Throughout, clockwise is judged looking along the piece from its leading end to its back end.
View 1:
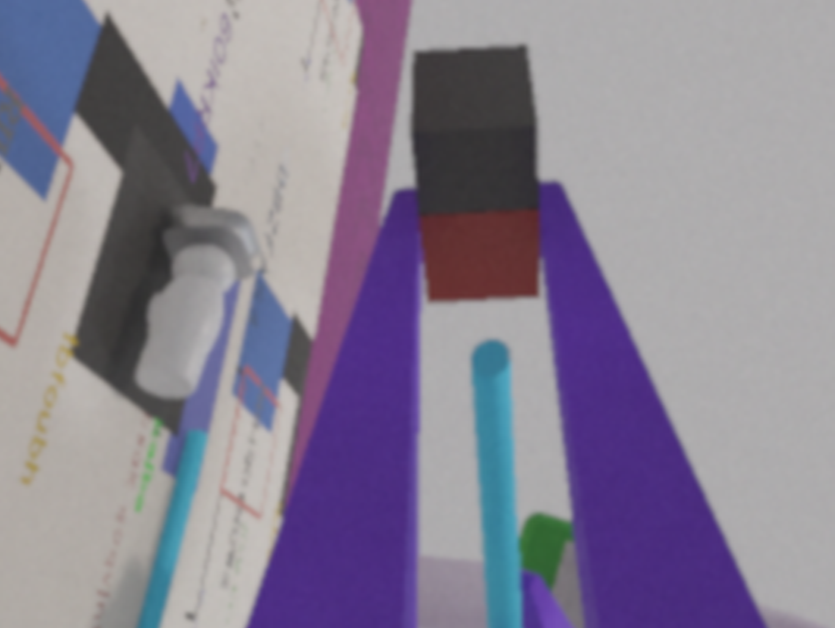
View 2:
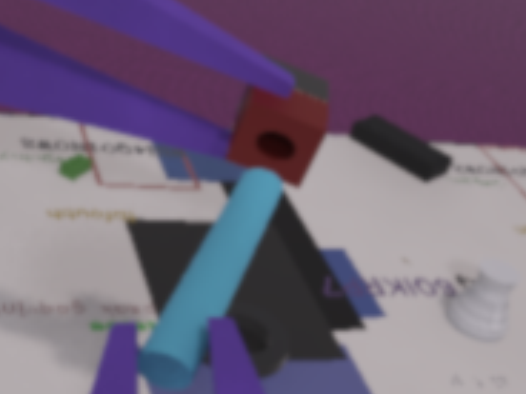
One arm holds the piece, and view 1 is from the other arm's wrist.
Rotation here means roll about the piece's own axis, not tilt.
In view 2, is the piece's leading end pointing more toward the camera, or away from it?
away

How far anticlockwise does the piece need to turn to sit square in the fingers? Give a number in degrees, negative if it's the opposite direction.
-13

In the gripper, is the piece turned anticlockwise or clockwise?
anticlockwise
